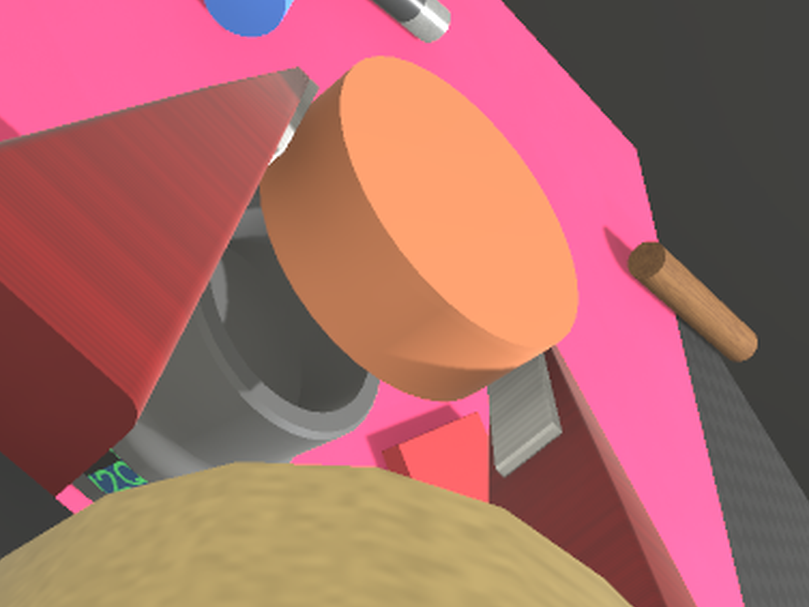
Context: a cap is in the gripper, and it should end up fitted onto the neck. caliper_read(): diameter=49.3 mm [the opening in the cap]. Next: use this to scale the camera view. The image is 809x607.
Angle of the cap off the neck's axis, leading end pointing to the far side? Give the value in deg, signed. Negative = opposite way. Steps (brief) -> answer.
Leading end at (387, 255)
10 mm back along its center line: (431, 222)
If it were straight, that would be at (437, 229)
The difference has a component of 1.1 px to the near side
At about 2.86 px/mm, that's 1.1 / 2.86 = 0.4 mm
Its rear end leans asin(0.4 / 10) = 2° that way, so its leading end points to the far side
So: +2

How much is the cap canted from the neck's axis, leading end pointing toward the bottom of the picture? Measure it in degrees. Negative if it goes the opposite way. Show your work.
Leading end at (387, 255)
10 mm back along its center line: (431, 222)
If it were straight, that would be at (437, 229)
The difference has a component of 8.7 px toward the top of the picture
At about 6.39 px/mm, that's 8.7 / 6.39 = 1.4 mm
Its rear end leans asin(1.4 / 10) = 8° that way, so its leading end points toward the bottom of the picture
So: +8

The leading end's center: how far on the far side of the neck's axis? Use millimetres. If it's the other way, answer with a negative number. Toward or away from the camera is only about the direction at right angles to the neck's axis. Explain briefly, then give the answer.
Leading end at (387, 255), neck at (295, 301)
Gap along the axis ≈ 20.1 mm
Pushed straight on, it lands at (295, 302)
Its miss has a component of 0.6 px to the near side
Scale that way ≈ 3.46 px/mm
Offset = 0.6 / 3.46 = 0.2 mm
So: -0.2

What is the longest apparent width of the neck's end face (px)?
271 px

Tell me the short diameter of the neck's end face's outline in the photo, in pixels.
159 px

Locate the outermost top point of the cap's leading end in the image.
(298, 122)

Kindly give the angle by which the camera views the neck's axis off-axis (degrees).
55 deg

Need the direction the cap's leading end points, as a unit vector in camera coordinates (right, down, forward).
[-0.72, 0.52, 0.46]
